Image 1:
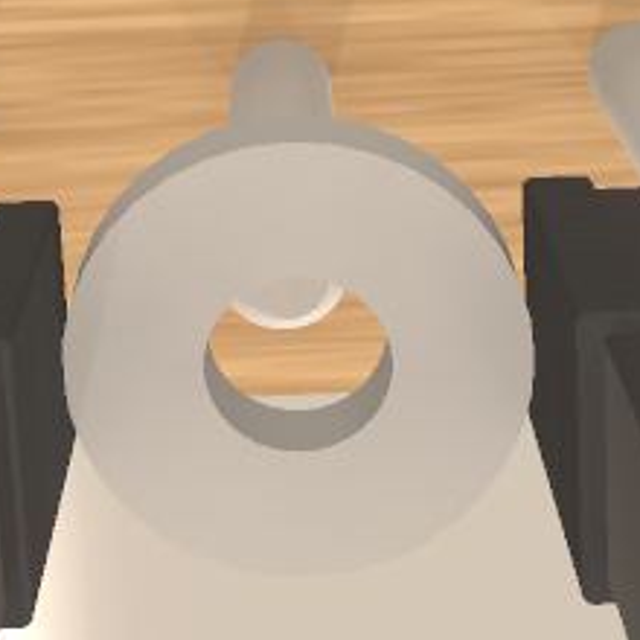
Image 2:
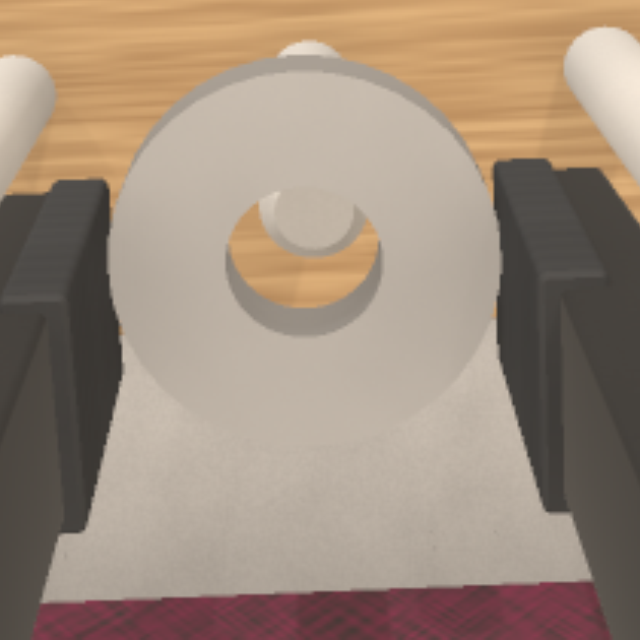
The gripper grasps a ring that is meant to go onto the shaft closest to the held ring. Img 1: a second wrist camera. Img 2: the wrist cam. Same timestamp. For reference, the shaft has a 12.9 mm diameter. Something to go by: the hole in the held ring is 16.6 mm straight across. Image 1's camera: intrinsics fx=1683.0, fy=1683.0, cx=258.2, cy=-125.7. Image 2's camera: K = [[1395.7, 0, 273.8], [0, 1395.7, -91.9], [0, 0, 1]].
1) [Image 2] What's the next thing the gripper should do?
It's lined up and straight, so push it straight on.
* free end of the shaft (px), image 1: (282, 276)
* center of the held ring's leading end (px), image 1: (297, 327)
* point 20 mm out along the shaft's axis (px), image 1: (283, 378)
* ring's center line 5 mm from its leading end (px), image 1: (297, 353)
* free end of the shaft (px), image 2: (314, 211)
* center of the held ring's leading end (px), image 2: (303, 236)
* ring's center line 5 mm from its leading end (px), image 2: (303, 254)
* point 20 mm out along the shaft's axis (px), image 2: (316, 281)
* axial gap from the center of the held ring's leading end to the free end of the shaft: 9.4 mm
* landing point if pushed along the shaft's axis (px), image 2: (303, 206)
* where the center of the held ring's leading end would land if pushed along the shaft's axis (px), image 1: (295, 282)
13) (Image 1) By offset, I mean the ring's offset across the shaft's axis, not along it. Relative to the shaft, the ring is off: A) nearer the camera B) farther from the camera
B
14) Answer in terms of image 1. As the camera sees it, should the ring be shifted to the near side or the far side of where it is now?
the near side
